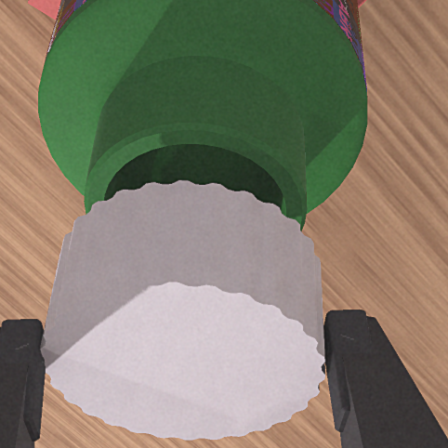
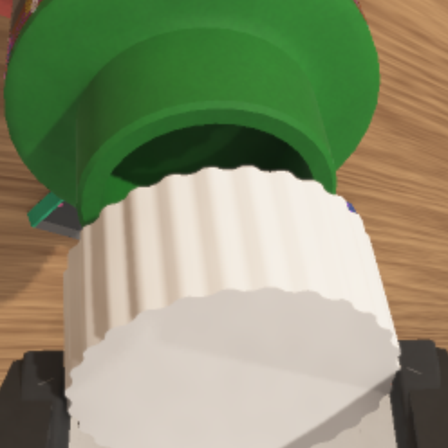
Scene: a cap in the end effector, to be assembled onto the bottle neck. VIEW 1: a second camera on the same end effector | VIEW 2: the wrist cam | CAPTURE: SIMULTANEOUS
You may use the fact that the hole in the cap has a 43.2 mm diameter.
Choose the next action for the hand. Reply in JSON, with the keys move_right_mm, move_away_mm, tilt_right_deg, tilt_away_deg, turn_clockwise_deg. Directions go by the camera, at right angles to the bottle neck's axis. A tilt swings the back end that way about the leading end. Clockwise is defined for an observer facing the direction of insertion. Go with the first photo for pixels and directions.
{"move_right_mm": 0.0, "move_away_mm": 0.0, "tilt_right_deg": 0, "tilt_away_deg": 0, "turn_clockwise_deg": 0}
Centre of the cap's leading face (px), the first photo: (189, 277)
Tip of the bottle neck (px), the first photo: (194, 215)
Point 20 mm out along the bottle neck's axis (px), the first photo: (188, 297)
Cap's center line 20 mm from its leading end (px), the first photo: (182, 370)
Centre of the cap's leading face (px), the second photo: (218, 277)
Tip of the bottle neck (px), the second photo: (208, 204)
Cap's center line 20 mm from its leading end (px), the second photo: (234, 388)
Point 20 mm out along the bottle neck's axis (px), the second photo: (222, 301)
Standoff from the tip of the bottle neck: 15 mm
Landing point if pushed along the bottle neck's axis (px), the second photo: (208, 204)
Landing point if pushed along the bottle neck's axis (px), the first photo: (194, 215)
